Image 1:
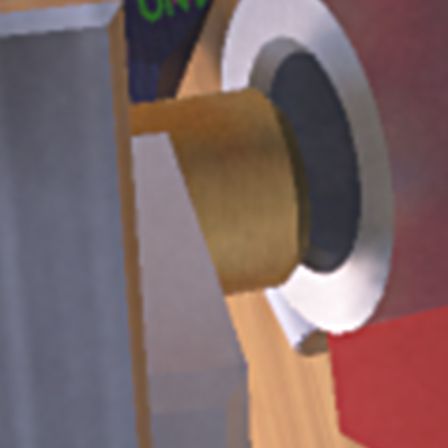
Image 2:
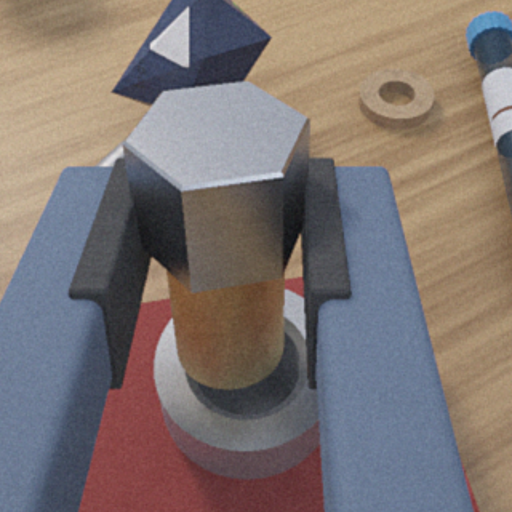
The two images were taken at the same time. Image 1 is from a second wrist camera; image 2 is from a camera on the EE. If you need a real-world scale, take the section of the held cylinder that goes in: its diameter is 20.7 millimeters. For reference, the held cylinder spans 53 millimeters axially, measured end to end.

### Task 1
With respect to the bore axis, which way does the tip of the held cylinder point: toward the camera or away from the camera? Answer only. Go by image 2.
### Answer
toward
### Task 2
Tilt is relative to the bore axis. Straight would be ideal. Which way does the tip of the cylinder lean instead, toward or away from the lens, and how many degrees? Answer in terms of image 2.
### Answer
Toward the lens, 8°
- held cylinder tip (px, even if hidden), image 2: (230,350)
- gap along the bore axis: 1.4 mm
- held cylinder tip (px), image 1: (282,184)
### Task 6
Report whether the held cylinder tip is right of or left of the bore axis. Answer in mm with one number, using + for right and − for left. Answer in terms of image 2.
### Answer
-3.1
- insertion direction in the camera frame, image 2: [0.00, 0.66, 0.75]
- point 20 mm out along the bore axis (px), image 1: (117,197)
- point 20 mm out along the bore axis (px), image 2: (244,304)
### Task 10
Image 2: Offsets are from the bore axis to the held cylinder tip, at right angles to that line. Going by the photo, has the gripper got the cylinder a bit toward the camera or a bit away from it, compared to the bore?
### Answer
A bit away from the camera, 1.7 mm.
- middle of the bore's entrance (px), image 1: (299,156)
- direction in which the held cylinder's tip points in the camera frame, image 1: [0.98, -0.15, 0.10]
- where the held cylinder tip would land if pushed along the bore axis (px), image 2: (231,353)
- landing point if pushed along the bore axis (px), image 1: (293,181)
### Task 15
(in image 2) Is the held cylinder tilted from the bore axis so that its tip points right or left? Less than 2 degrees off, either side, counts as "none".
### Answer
none
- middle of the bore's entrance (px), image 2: (247,360)
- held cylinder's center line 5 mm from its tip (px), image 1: (235,192)
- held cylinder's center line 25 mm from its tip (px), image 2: (225,261)
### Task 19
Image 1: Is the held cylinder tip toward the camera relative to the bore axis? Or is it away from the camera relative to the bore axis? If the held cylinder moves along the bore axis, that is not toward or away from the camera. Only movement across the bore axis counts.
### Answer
away
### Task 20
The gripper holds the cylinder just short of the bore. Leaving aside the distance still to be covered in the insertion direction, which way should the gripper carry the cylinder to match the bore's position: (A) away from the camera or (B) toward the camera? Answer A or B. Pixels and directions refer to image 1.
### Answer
B
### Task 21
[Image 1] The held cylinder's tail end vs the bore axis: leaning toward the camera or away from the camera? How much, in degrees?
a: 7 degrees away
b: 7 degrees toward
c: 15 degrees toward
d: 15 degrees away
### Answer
a
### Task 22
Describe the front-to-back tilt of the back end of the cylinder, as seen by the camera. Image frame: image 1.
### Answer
Leaning away from the camera
